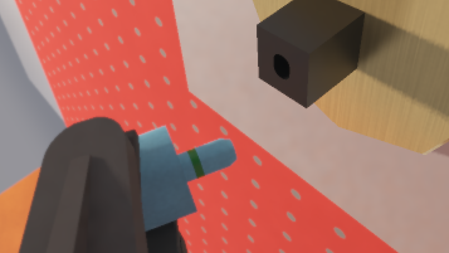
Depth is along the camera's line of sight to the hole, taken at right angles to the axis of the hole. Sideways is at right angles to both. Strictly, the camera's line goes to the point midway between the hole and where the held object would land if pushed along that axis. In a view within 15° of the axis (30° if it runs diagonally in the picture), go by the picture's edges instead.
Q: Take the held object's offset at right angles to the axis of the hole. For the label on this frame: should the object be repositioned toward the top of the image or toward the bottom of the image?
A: Top

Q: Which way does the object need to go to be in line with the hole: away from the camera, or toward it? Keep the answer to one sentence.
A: It needs to go away from the camera.

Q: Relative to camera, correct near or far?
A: Far

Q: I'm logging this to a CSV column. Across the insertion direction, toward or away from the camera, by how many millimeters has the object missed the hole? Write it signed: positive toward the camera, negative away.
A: 5

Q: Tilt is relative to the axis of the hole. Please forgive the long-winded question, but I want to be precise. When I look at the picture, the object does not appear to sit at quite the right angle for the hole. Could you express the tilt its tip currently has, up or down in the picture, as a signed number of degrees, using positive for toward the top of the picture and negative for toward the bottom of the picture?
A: -16°

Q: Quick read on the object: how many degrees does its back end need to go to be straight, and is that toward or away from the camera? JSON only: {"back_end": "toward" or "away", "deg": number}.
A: {"back_end": "toward", "deg": 15}

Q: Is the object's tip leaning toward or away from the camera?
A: It's leaning toward the camera.

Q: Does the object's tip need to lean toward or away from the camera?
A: It needs to lean away from the camera.
